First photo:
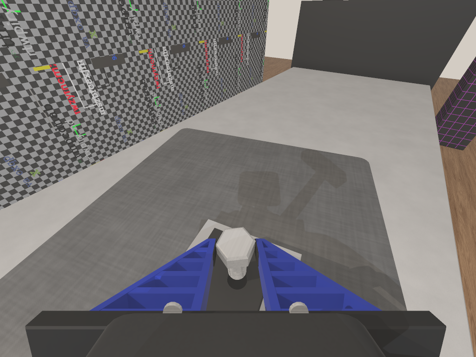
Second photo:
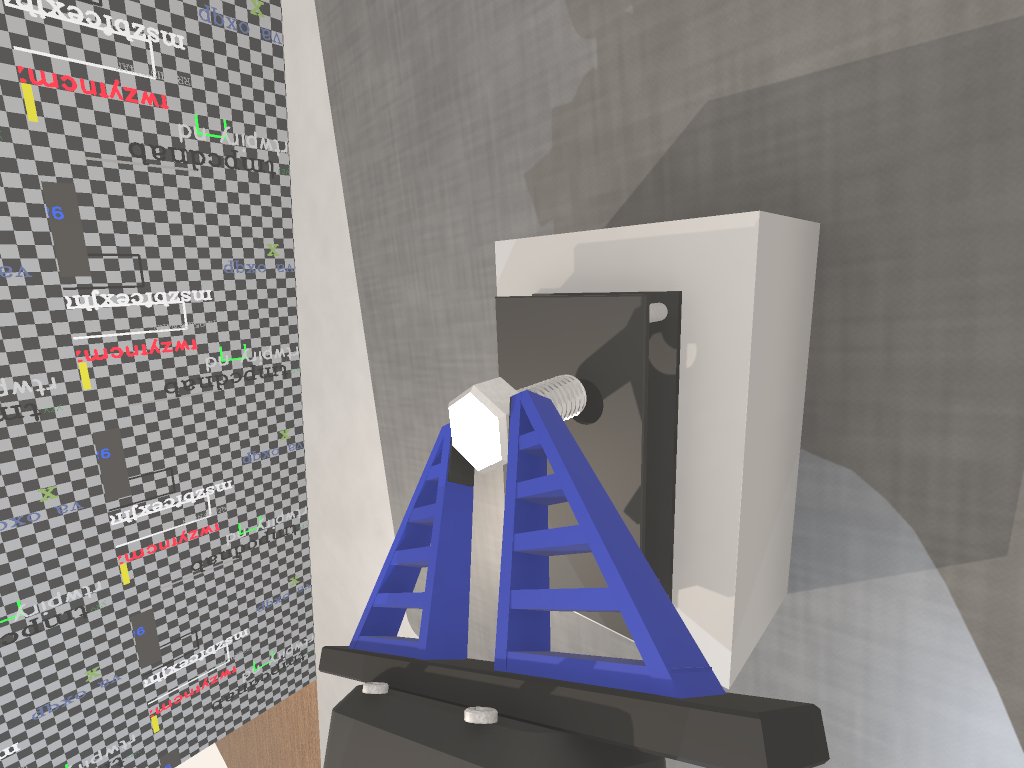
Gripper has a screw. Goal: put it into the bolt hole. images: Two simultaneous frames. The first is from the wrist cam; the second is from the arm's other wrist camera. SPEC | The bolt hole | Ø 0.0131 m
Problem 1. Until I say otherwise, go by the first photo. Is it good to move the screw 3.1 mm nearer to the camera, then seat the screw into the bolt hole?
No. Tilt the screw's rear end 2° further from the camera, pivoting on its tip. Then make that move, and push it straight in.
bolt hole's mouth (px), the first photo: (237, 278)
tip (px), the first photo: (237, 270)
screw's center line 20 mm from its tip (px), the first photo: (236, 256)
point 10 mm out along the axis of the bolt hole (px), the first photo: (237, 271)
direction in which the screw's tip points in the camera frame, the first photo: [0.03, 0.73, 0.68]
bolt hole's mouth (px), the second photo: (583, 402)
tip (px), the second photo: (569, 394)
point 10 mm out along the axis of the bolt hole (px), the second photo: (561, 409)
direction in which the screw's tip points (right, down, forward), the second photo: [0.69, -0.23, 0.69]
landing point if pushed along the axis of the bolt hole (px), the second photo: (579, 391)
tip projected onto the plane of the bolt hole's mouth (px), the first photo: (237, 274)
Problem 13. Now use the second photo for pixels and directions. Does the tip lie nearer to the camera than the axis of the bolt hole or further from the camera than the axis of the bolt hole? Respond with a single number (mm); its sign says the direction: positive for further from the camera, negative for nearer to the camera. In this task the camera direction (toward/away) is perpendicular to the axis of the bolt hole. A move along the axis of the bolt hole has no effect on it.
+0.1
